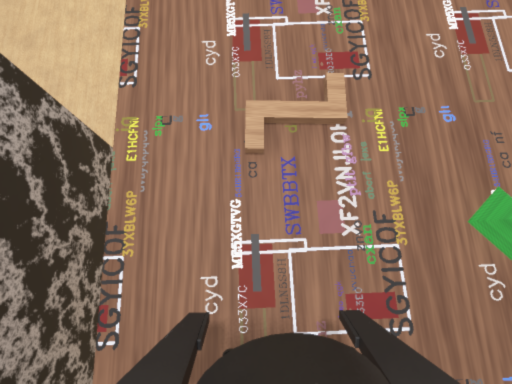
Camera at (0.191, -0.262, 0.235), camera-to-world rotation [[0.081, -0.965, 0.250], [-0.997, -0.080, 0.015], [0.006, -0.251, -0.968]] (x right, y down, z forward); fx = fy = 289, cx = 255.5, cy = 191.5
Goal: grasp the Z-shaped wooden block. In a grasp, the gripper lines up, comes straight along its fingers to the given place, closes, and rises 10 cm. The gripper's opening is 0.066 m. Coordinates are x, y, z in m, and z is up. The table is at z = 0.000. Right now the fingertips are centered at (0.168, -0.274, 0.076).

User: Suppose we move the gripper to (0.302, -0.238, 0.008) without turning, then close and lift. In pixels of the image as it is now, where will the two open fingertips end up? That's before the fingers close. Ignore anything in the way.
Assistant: (197, 131) and (275, 130)

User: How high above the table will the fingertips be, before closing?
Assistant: 0.008 m

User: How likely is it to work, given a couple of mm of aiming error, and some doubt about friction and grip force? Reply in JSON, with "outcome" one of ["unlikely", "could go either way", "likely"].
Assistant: {"outcome": "could go either way"}
